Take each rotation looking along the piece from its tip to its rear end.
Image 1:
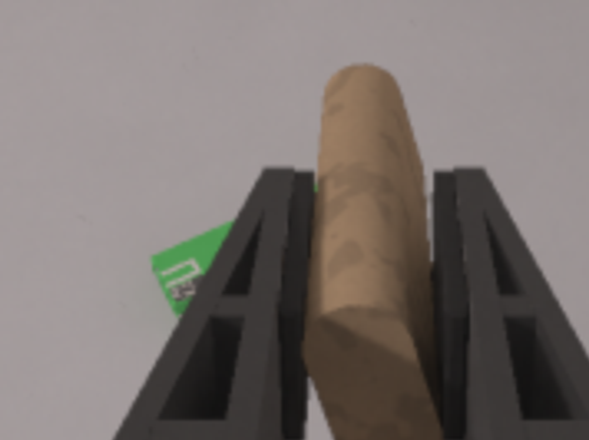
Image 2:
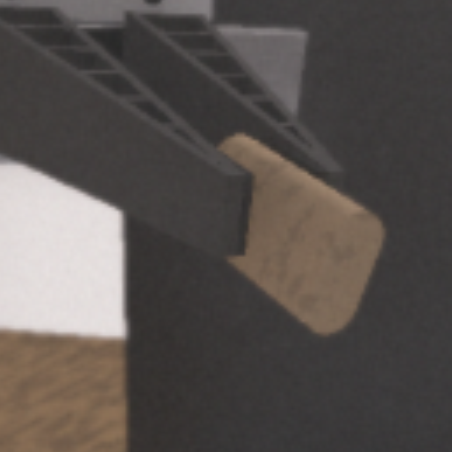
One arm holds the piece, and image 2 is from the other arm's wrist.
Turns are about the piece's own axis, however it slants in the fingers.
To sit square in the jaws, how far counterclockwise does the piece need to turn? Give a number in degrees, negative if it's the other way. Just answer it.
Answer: 15
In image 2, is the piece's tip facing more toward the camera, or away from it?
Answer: Toward
